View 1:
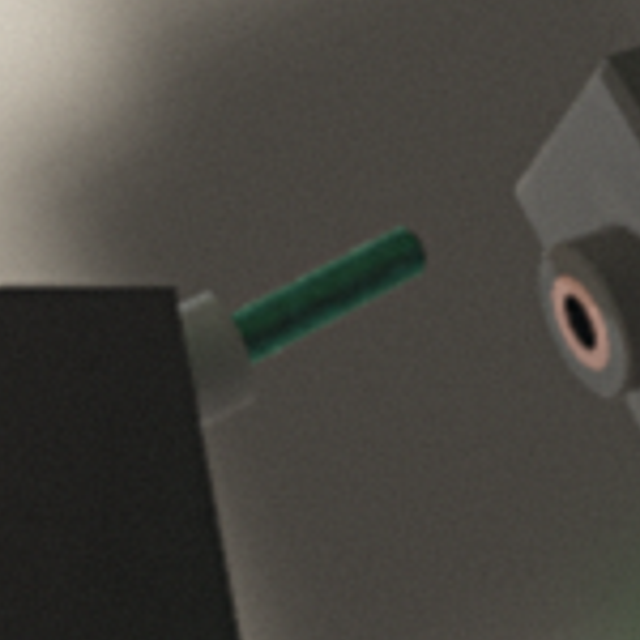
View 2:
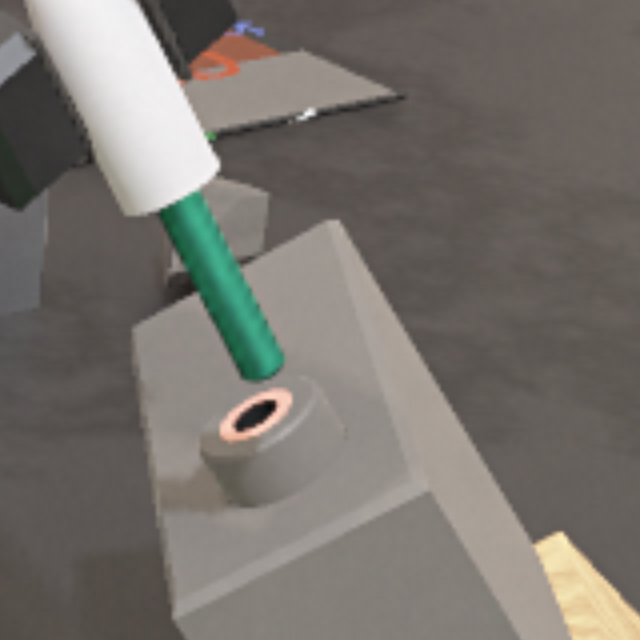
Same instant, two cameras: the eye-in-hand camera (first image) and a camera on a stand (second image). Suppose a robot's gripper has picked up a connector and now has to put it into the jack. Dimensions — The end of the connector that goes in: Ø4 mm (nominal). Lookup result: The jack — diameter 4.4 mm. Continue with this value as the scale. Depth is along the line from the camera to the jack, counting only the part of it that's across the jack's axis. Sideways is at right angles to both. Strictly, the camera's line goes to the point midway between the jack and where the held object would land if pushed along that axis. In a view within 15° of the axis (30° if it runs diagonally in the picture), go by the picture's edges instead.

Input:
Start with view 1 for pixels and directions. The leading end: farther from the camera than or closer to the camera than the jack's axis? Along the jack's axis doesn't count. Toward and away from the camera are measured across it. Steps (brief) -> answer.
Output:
View 1: leading end at (416, 246), jack at (580, 322)
View 2: leading end at (266, 374), jack at (255, 415)
Let g be the gap along the axis, d the offset away from view 1's camera, and s the offset downward in view 1
s ≈ -9.3 mm
In view 1 it looks 10.0 mm out along the axis: 0.89 g + 0.46 d + 0.02 s = 10.0
In view 2 it looks 2.6 mm across the axis (right is positive): 0.93 d + 0.37 s = 2.6
Solving: g = 8.1 mm, d = 6.5 mm
Final answer: farther
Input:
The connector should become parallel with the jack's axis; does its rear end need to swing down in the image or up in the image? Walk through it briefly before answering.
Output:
Leading end at (416, 246)
20 mm back along its center line: (207, 357)
If it were straight, that would be at (197, 325)
The difference has a component of 33.7 px down in the image
At about 13.92 px/mm, that's 33.7 / 13.92 = 2.4 mm
Its rear end leans asin(2.4 / 20) = 7° that way, so its leading end points up in the image
Final answer: up
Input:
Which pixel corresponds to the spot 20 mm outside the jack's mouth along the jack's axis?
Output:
(358, 408)
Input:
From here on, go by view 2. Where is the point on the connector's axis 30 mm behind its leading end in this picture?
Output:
(105, 59)
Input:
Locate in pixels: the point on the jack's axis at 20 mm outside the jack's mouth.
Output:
(142, 236)
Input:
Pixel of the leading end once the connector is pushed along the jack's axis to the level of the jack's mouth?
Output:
(312, 447)
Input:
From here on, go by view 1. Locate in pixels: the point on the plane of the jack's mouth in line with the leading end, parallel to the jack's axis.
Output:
(498, 217)
